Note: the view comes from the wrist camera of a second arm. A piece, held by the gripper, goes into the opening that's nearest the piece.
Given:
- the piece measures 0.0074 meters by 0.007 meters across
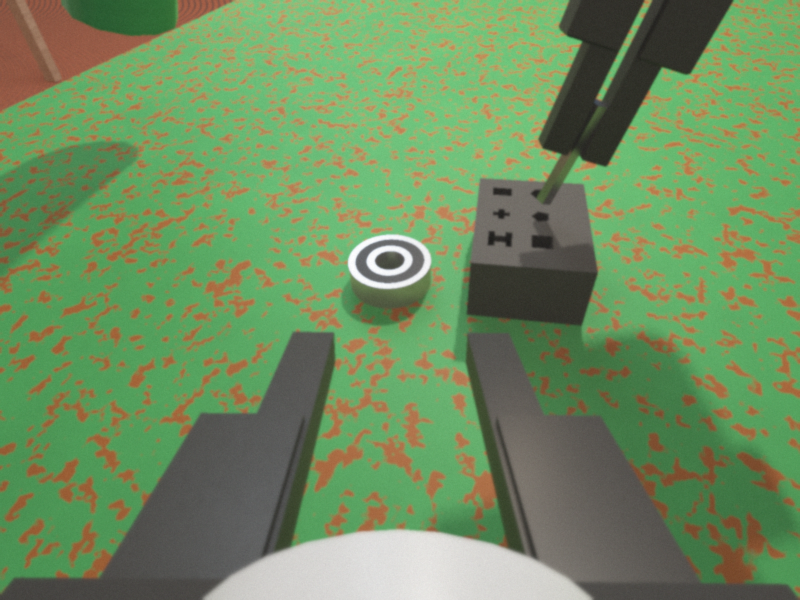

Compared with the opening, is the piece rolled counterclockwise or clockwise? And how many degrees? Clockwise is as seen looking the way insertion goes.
Unclear from this view: probably between 7° clockwise and 21° counterclockwise. I'd look again from closer, or from another side.

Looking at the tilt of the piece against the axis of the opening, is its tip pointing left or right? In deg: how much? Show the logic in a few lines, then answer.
Tip at (543, 200)
50 mm back along its center line: (597, 107)
If it were straight, that would be at (562, 100)
The difference has a component of 36.1 px right
At about 2.45 px/mm, that's 36.1 / 2.45 = 14.7 mm
Its tail end leans asin(14.7 / 50) = 17° that way, so its tip points left
Final answer: 17° left

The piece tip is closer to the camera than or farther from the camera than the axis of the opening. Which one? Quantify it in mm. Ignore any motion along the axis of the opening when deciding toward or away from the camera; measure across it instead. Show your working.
Tip at (543, 200), opening at (541, 216)
Gap along the axis ≈ 8.1 mm
Pushed straight in, it lands at (541, 214)
Its miss has a component of 2.4 px farther from the camera
Scale that way ≈ 1.14 px/mm
Offset = 2.4 / 1.14 = 2.1 mm
Final answer: 2.1 mm farther

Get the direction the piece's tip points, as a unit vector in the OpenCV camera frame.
[-0.26, 0.66, 0.70]

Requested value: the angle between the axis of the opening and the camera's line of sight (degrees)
56

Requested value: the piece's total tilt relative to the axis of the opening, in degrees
17
